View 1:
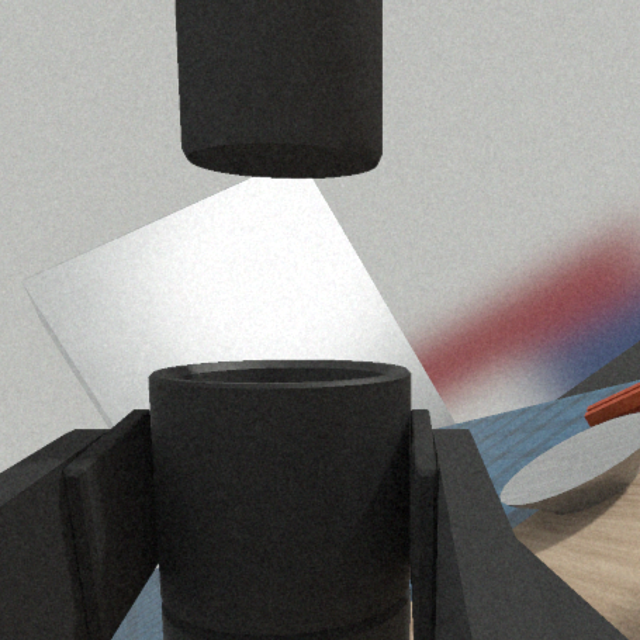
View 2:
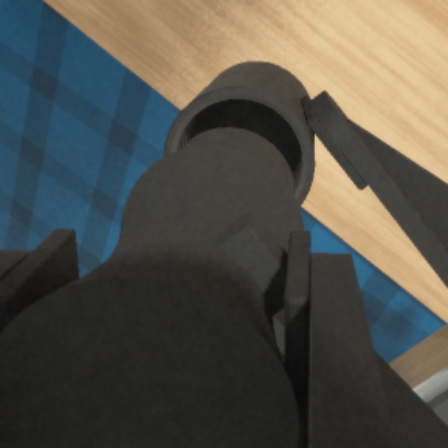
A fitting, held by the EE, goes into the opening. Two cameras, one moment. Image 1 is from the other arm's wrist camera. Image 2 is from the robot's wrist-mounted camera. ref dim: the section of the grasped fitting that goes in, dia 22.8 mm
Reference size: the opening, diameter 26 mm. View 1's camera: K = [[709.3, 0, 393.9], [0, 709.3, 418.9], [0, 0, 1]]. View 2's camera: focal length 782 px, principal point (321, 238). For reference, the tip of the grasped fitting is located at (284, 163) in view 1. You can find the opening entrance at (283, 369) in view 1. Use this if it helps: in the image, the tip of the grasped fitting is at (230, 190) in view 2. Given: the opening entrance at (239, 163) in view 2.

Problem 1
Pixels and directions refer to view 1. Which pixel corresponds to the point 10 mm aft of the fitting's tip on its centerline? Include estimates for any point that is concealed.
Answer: (282, 70)

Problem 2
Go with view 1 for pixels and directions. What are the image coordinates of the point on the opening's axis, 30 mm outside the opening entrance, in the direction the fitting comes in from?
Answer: (276, 107)

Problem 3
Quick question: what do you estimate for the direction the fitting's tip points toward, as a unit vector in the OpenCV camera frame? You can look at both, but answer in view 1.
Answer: [0.00, 0.99, 0.17]

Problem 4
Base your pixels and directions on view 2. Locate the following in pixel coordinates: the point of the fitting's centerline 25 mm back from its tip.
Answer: (213, 234)

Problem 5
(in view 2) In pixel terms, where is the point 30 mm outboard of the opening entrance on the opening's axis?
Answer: (223, 202)

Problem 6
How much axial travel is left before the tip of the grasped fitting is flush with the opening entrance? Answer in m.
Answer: 0.024 m

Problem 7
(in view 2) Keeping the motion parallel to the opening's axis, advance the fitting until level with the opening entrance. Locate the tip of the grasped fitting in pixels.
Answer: (242, 161)

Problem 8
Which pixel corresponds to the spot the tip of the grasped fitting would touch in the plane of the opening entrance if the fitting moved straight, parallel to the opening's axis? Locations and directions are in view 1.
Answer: (289, 369)

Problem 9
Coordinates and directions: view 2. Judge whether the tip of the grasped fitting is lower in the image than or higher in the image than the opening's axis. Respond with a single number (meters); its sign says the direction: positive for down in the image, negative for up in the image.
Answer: 0.000

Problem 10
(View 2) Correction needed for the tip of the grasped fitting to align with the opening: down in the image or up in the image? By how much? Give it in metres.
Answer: 0.000 m

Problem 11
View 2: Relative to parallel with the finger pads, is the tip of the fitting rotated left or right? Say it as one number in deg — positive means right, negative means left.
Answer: 0

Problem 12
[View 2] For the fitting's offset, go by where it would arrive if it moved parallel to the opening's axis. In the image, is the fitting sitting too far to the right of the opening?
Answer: Yes

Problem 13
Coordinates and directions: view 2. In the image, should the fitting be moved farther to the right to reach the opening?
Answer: No
